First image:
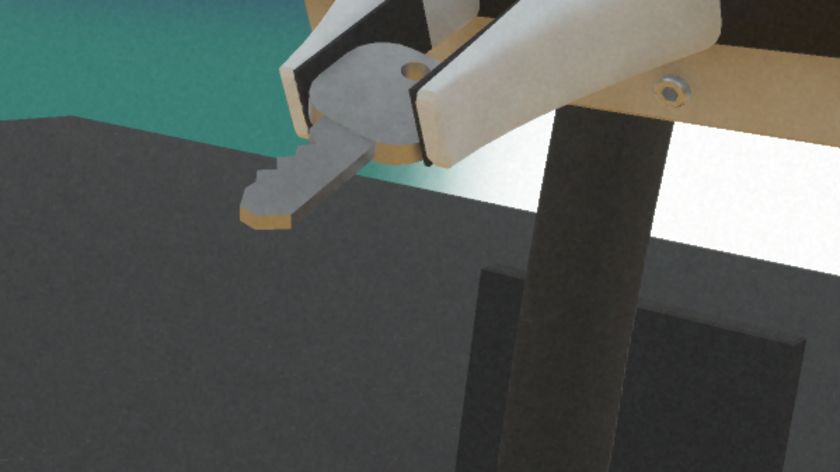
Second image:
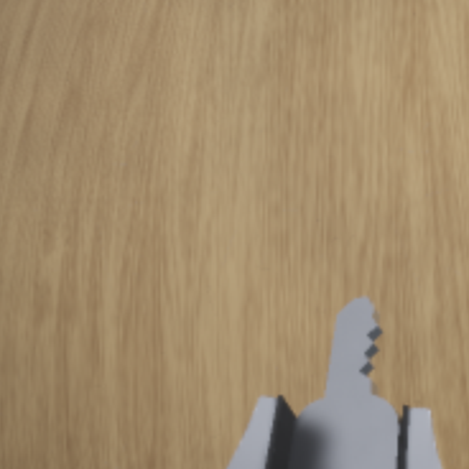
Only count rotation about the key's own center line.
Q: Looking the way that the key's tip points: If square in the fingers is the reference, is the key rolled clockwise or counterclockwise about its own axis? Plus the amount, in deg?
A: 19° counterclockwise
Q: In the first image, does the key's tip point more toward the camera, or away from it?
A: Toward
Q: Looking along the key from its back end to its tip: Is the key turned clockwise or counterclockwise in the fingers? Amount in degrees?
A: 19° counterclockwise
